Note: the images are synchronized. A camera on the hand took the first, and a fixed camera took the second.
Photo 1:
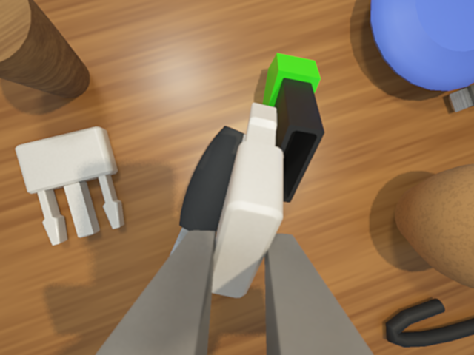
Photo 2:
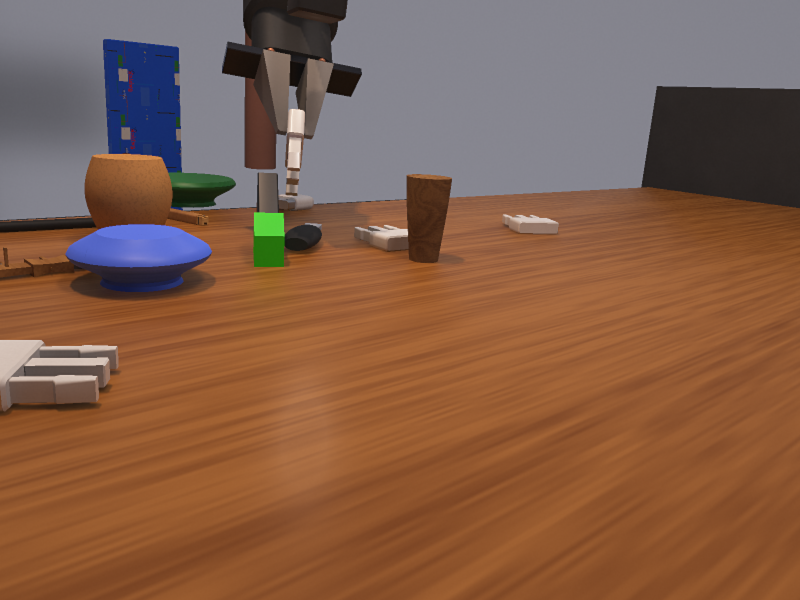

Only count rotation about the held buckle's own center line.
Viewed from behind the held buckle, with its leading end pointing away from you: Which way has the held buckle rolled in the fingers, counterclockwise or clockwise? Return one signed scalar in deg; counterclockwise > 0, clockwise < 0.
-10
